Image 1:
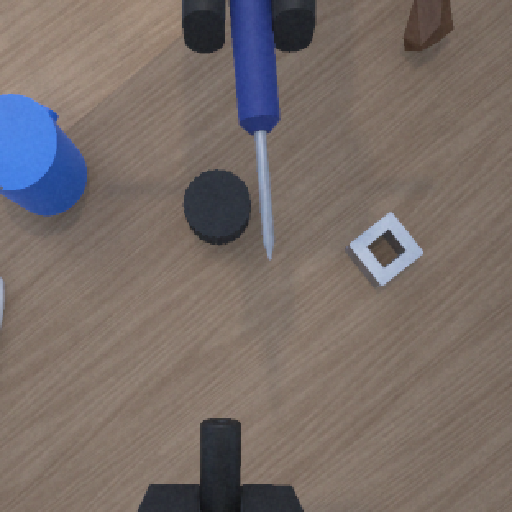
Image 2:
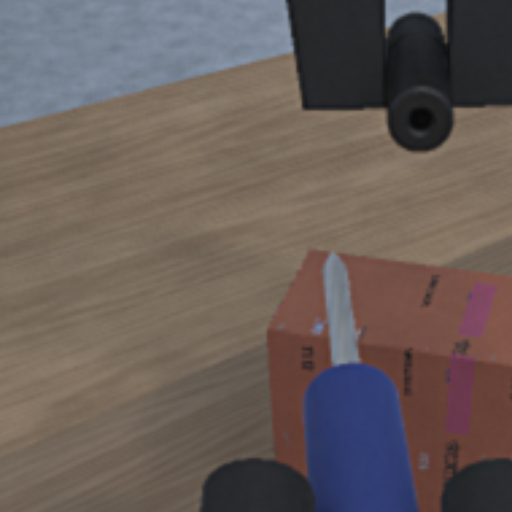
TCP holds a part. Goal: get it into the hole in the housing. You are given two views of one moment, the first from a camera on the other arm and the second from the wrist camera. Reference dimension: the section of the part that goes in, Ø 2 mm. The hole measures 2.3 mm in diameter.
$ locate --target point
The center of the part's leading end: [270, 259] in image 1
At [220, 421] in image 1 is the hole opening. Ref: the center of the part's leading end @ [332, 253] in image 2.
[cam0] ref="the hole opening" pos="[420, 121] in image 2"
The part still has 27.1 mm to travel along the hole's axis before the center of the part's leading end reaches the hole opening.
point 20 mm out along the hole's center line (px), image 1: [220, 302]
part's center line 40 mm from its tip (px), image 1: [250, 12]
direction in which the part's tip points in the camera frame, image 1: [0.08, 0.99, 0.06]
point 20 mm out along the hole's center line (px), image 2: [426, 210]
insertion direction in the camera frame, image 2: [0.00, -0.66, 0.75]
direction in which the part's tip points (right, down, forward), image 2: [-0.09, -0.65, 0.75]
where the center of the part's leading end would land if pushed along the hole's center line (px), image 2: [339, 126]
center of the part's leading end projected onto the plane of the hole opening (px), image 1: [269, 421]

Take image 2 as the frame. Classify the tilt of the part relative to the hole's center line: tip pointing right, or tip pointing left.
left

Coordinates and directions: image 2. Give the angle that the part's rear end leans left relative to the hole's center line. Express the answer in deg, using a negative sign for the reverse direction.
-5

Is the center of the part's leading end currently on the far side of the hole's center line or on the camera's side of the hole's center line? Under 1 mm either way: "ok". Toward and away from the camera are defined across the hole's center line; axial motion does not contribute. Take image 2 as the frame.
ok

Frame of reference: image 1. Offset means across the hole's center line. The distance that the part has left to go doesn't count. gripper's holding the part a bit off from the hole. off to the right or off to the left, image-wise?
to the right

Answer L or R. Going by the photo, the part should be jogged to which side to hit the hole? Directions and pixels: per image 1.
L
